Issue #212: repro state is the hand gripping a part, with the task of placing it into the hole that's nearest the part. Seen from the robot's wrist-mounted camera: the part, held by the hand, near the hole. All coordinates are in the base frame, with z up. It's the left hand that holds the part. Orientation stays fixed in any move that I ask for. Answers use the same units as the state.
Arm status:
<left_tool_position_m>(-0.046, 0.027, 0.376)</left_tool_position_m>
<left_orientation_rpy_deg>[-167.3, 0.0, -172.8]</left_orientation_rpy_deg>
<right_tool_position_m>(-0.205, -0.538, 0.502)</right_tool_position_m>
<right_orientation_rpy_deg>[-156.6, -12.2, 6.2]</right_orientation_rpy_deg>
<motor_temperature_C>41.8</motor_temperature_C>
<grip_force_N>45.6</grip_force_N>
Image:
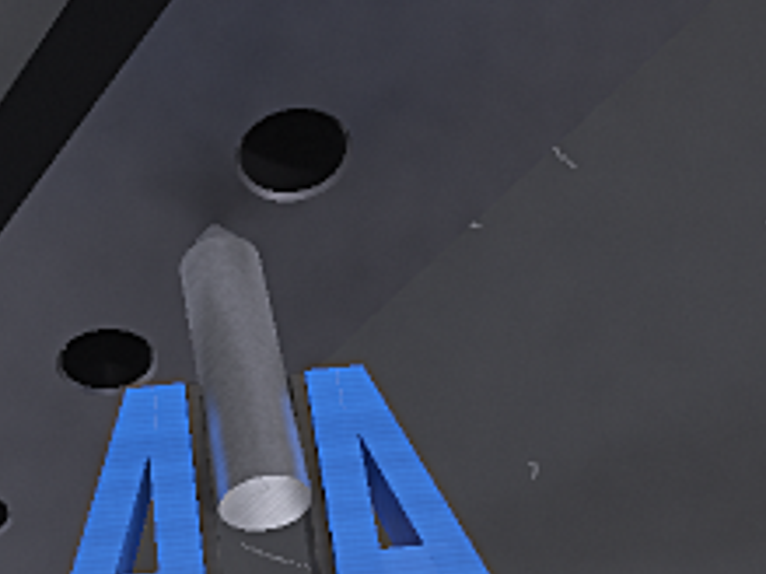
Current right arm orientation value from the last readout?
[-156.6, -12.2, 6.2]
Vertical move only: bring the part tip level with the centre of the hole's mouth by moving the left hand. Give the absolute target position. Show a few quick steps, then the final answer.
Now at (-0.046, 0.027, 0.376)
Move by (0.000, 0.000, -0.001)
x: -0.046 + 0.000 = -0.046
y: 0.027 + 0.000 = 0.027
z: 0.376 - 0.001 = 0.375
Final answer: (-0.046, 0.027, 0.375)
